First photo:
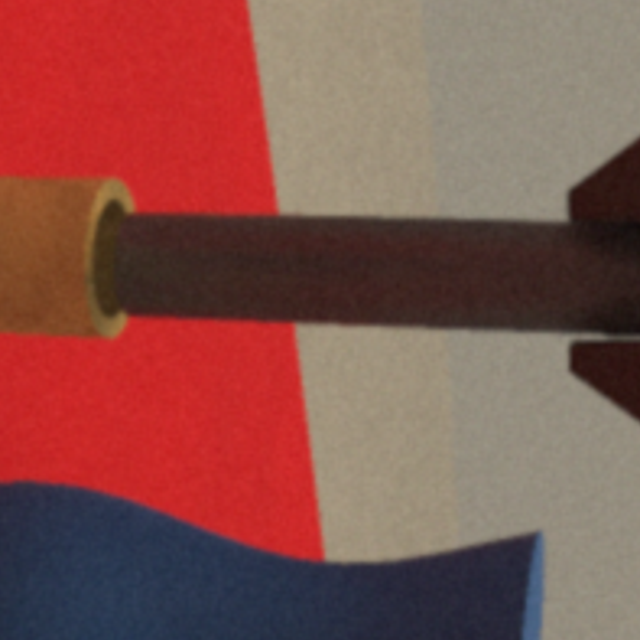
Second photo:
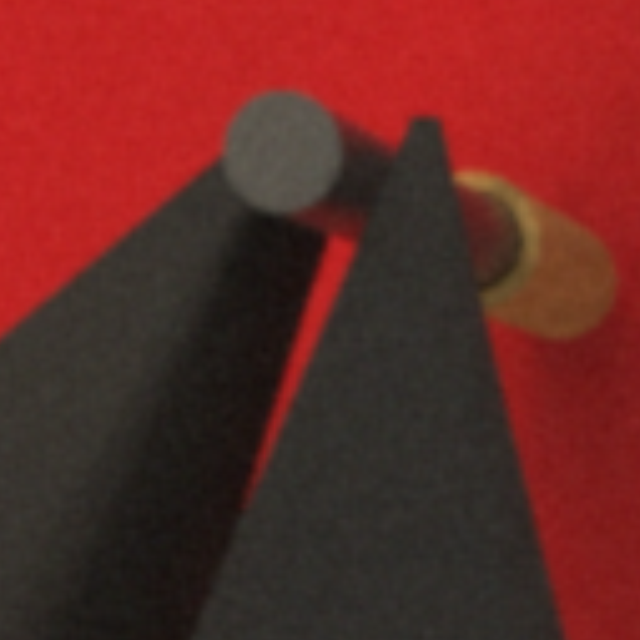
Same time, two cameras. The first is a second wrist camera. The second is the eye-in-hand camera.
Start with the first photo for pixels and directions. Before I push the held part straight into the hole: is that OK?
Yes. It's lined up and straight, so push it straight in.
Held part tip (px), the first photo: (132, 264)
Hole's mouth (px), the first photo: (113, 258)
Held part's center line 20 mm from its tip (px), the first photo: (420, 273)
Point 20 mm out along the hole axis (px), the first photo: (399, 268)
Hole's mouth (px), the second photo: (472, 240)
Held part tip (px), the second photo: (473, 239)
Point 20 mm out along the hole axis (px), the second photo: (416, 214)
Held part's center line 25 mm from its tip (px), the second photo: (399, 205)
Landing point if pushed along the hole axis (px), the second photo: (476, 240)
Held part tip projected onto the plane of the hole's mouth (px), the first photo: (113, 263)
